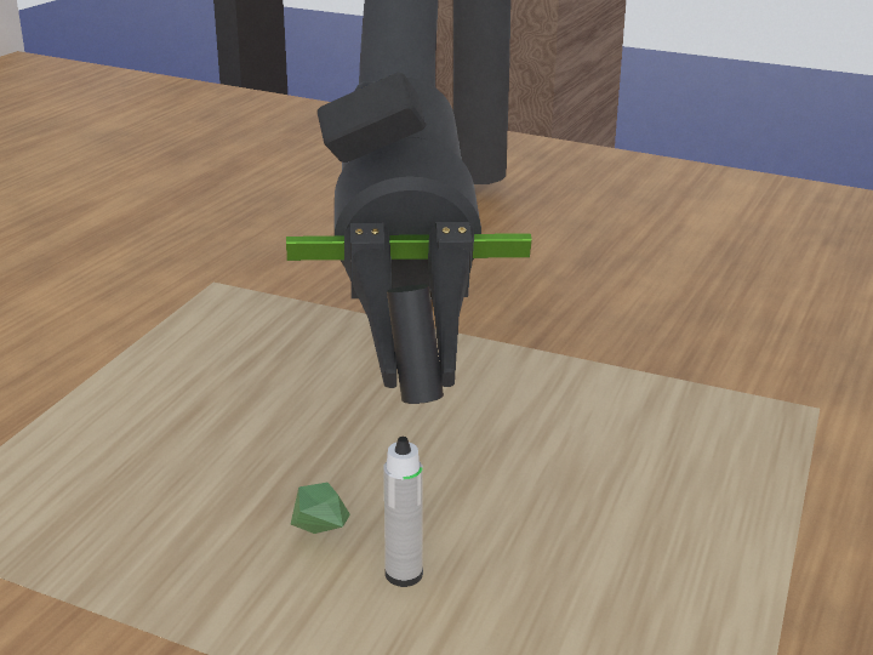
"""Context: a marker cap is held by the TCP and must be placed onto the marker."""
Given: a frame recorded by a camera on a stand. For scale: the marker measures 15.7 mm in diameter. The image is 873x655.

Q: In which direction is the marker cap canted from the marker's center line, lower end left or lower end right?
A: Right
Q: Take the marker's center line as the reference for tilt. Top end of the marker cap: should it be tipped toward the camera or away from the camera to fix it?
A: toward
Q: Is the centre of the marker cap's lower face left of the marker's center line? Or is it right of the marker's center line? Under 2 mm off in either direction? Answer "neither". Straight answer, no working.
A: Right
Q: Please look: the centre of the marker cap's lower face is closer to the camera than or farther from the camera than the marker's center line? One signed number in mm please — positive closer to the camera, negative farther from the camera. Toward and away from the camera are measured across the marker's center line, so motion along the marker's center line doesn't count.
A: 0.5
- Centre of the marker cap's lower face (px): (422, 398)
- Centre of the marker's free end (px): (402, 439)
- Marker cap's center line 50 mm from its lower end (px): (408, 290)
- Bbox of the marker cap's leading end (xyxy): [401, 392, 443, 404]
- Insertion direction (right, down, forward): [0.02, 0.91, 0.42]
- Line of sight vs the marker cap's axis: 77°
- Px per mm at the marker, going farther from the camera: 1.3
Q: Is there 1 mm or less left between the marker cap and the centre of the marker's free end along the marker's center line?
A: No
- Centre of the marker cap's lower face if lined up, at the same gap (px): (402, 397)
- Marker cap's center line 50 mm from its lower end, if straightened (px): (422, 301)
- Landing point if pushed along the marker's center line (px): (422, 439)
